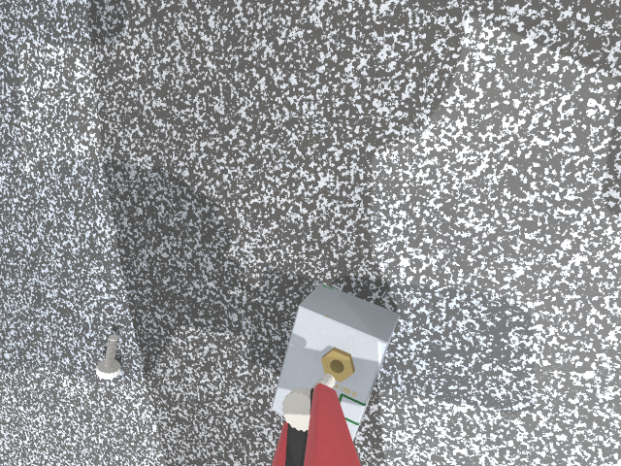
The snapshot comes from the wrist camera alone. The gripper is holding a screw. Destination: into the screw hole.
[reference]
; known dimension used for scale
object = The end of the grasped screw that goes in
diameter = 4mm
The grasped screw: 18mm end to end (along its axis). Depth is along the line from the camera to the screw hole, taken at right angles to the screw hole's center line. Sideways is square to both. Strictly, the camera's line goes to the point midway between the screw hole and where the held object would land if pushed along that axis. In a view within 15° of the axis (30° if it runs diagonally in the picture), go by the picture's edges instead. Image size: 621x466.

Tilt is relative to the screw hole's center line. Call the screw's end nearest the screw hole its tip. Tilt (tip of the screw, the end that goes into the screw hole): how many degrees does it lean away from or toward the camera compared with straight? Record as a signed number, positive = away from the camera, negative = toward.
4.2°

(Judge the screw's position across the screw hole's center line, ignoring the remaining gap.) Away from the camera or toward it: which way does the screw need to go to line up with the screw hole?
away

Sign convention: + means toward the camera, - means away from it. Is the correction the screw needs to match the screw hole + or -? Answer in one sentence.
The correction is -.

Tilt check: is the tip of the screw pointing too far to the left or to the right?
right

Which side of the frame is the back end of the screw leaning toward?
Left
